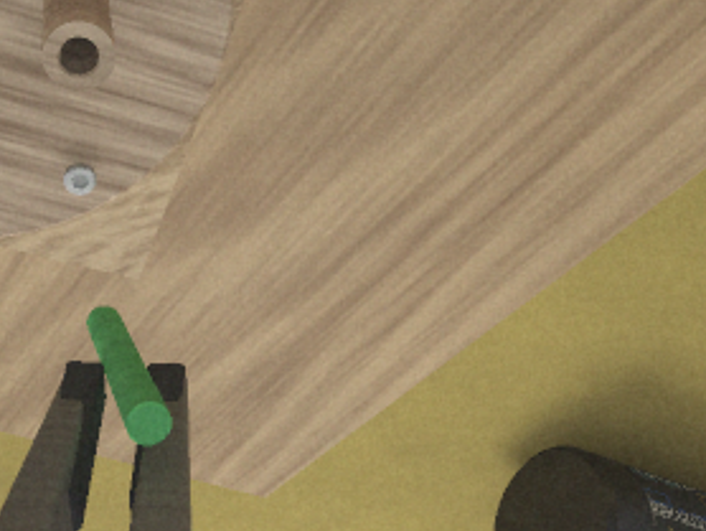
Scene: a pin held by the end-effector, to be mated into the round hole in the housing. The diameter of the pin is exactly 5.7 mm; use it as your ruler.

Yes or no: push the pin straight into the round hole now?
No. Tilt the pin's back end 5° to the left and 19° away from the viewer, pivoting on its tip. Shift the pin 1.3 mm to the left and 43.4 mm toward the viewer. Then guide it straight in.
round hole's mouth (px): [79, 56]
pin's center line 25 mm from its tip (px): [122, 364]
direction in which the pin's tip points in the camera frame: [-0.20, -0.19, 0.96]
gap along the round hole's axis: 8.1 mm
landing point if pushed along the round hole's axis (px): [101, 295]
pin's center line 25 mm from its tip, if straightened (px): [110, 416]
